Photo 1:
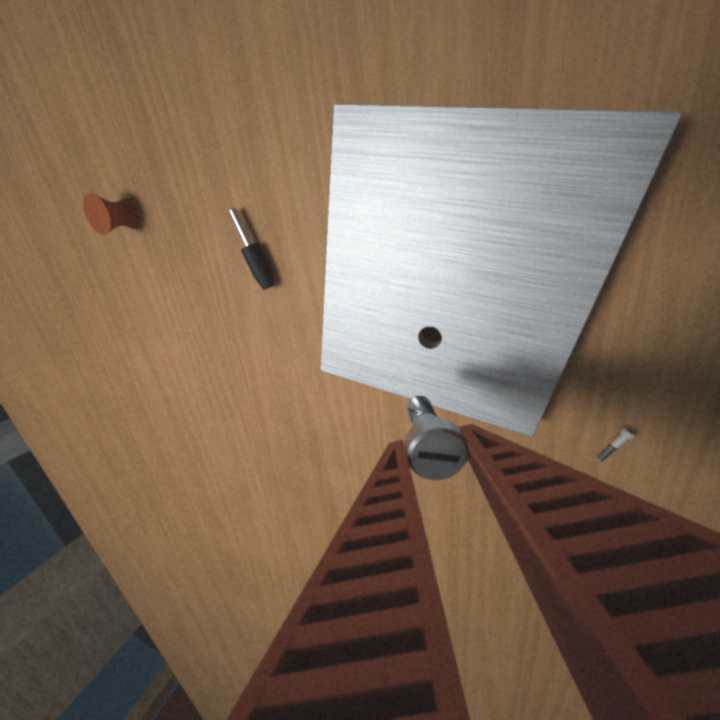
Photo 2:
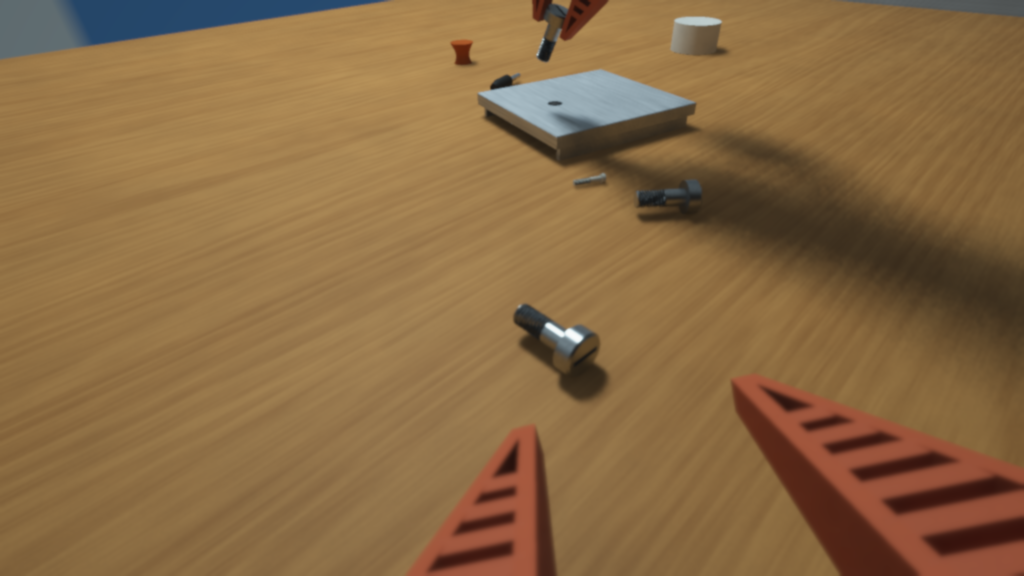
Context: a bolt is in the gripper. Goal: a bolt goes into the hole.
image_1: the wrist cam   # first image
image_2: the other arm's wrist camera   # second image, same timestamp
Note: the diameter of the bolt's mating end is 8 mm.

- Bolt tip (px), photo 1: (418, 405)
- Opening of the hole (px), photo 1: (429, 337)
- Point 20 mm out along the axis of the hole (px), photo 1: (417, 357)
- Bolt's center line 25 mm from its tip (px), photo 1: (436, 450)
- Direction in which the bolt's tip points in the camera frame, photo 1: [0.00, -0.31, 0.95]
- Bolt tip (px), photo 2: (542, 58)
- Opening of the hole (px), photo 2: (554, 103)
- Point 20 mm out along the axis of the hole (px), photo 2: (555, 69)
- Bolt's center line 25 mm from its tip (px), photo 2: (558, 15)
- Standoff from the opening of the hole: 28.7 mm
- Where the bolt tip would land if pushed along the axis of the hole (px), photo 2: (542, 109)
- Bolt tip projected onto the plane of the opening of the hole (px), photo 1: (435, 369)

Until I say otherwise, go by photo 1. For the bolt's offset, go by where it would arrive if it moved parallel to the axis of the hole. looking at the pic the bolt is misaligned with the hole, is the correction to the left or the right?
to the left

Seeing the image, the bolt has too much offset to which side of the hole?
The right

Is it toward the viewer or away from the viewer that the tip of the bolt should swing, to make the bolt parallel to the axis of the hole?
Toward

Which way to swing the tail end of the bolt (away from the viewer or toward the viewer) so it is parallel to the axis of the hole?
Away

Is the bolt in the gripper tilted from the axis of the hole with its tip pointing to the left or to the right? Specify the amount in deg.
Left, 19 degrees

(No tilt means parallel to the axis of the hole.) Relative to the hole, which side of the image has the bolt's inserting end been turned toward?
Left

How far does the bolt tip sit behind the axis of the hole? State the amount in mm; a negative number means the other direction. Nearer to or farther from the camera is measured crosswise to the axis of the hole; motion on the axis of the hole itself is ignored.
11.0
